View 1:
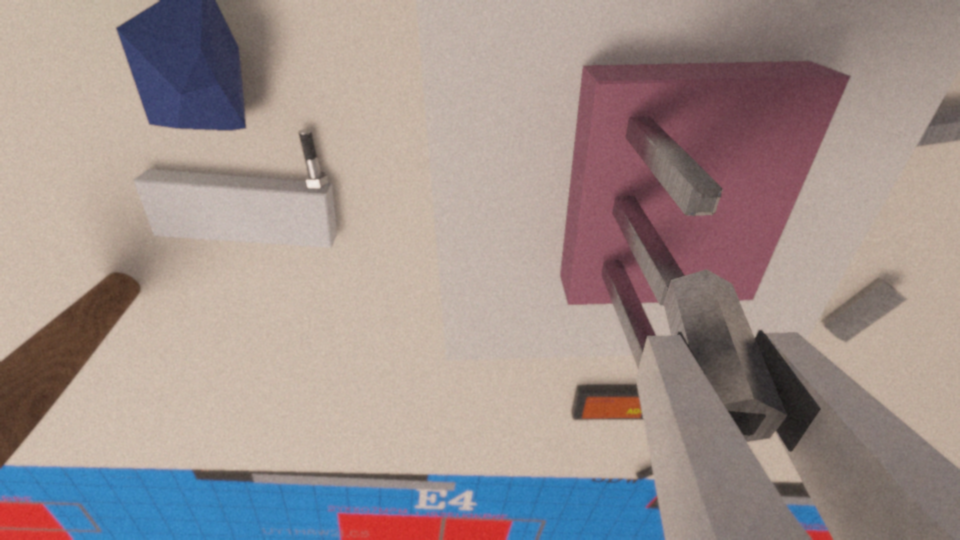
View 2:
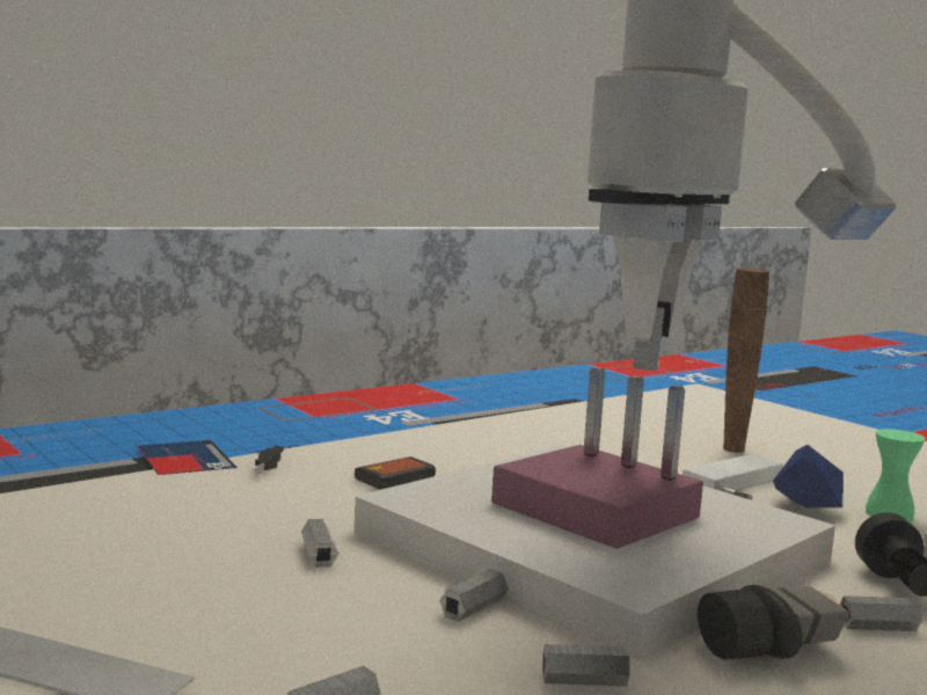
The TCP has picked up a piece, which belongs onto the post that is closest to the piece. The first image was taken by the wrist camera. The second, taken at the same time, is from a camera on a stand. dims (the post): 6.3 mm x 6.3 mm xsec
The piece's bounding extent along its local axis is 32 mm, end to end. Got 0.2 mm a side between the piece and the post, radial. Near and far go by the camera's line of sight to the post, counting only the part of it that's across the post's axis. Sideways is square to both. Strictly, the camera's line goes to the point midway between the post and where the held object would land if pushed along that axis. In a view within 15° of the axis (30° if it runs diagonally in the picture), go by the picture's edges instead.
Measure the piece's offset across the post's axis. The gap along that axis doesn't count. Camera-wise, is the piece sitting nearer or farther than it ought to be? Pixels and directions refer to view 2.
nearer
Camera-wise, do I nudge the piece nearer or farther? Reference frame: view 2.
farther
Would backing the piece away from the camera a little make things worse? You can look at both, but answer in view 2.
No
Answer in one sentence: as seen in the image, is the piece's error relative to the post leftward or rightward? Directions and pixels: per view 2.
Its error is rightward.
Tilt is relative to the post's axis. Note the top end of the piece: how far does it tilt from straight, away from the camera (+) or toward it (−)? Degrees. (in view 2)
10°
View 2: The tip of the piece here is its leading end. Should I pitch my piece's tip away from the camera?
Yes.
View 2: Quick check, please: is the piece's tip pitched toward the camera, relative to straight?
Yes
